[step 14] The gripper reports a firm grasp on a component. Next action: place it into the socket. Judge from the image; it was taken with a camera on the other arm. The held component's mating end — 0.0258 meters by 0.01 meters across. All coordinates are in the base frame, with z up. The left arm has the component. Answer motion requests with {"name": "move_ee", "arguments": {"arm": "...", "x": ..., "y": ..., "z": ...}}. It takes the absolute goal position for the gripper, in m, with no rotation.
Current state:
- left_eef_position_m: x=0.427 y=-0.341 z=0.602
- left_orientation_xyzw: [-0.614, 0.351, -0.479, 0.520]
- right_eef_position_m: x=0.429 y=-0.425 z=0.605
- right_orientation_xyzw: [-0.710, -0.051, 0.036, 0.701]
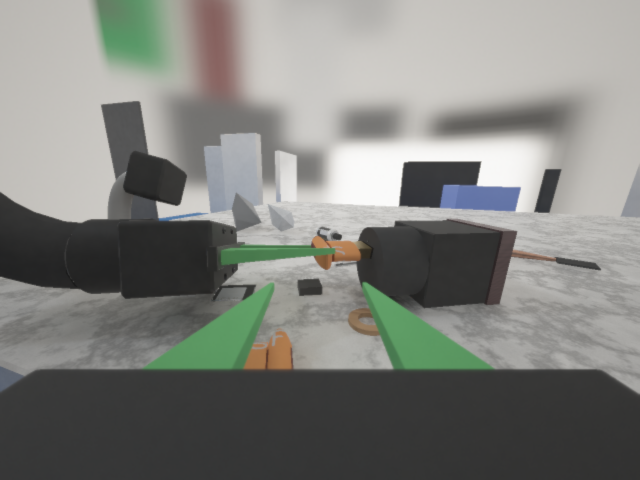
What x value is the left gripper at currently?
0.427 m
